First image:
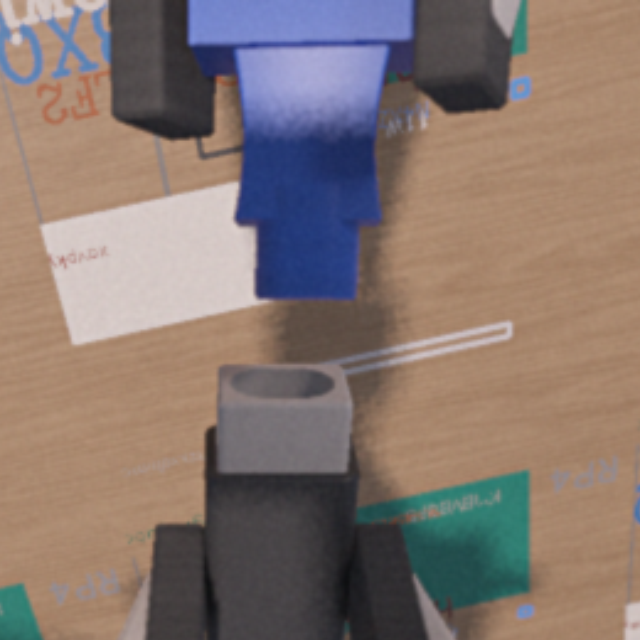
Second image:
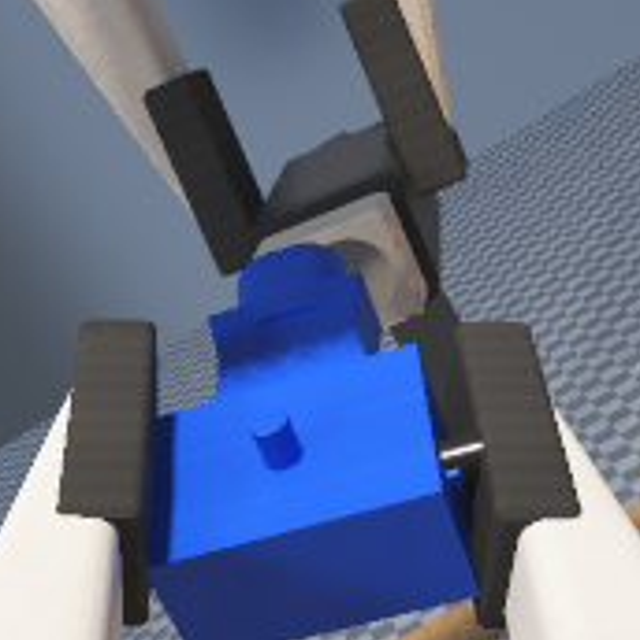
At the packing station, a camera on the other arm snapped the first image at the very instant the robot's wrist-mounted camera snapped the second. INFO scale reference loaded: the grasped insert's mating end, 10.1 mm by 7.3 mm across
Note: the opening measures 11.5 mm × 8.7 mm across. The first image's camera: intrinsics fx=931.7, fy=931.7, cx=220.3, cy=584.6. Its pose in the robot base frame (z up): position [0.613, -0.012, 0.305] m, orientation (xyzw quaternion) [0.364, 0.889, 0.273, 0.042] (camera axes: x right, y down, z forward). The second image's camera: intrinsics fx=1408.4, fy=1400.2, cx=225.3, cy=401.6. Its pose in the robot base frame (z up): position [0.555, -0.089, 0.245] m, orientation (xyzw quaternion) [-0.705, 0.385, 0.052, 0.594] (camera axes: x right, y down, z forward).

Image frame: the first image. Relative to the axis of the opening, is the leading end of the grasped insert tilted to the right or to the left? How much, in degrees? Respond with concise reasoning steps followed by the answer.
Leading end at (304, 299)
20 mm back along its center line: (311, 73)
If it were straight, that would be at (316, 67)
The difference has a component of 4.6 px to the left
At about 11.25 px/mm, that's 4.6 / 11.25 = 0.4 mm
Its back end leans asin(0.4 / 20) = 1° that way, so its leading end points to the right
Answer: right, 1°
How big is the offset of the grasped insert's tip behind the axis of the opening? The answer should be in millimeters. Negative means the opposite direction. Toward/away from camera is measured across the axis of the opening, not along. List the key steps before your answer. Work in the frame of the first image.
The first image: leading end at (304, 299), opening at (282, 382)
The second image: leading end at (292, 279), opening at (337, 287)
Let g be the gap along the axis, d the offset away from the first image's camera, and s the offset to the right in the first image
s ≈ 1.9 mm
In the first image it looks 8.0 mm out along the axis: 0.92 g + 0.38 d = 8.0
In the second image it looks 0.2 mm out along the axis: 0.29 g + 0.82 d + 0.5 s = 0.2
Solving: g = 10.6 mm, d = -4.7 mm
Answer: -4.7
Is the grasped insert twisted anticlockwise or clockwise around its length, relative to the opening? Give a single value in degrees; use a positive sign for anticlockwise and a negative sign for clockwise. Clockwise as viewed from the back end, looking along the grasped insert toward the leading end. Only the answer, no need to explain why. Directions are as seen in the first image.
-6
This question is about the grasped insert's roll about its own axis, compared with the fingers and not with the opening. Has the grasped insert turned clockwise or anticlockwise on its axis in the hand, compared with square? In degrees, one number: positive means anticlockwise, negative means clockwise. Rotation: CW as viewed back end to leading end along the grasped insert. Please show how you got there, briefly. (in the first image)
Across its leading end, its midline runs from (256, 299) to (353, 299)
Square in the fingers, that would run from (261, 300) to (350, 299)
So it's rolled about 21° anticlockwise
Answer: +21
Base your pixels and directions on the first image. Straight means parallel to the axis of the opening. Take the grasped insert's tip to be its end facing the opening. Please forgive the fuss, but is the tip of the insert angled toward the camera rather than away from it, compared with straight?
Yes
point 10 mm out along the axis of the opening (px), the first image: (286, 290)
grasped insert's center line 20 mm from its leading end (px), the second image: (301, 420)
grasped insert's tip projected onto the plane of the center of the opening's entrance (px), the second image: (303, 248)
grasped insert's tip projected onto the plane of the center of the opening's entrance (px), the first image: (299, 400)
